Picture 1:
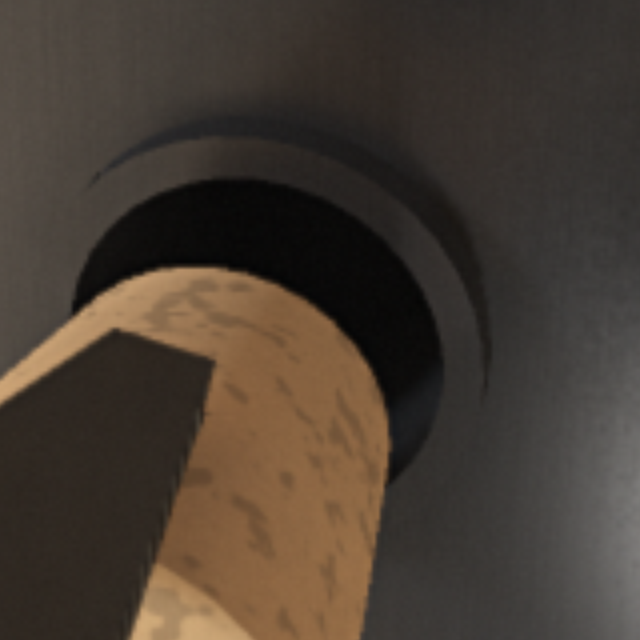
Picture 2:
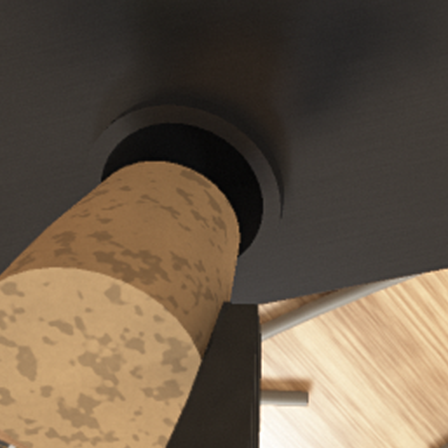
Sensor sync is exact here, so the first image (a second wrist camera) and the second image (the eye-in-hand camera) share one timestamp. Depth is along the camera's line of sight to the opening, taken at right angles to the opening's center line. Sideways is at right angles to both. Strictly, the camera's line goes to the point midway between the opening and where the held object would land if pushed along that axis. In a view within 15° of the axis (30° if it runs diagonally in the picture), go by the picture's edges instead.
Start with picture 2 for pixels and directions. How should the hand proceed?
It's lined up and straight, so guide it straight in.
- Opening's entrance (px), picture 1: [257, 357]
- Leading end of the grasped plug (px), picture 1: [218, 428]
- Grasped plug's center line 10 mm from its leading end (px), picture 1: [181, 495]
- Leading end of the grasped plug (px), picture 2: [165, 231]
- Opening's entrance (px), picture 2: [182, 200]
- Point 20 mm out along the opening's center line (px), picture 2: [151, 253]
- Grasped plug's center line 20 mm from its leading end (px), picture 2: [129, 293]
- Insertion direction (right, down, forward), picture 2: [0.02, -0.50, 0.86]
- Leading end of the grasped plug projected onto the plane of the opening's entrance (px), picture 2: [182, 200]
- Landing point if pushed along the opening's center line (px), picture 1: [257, 357]
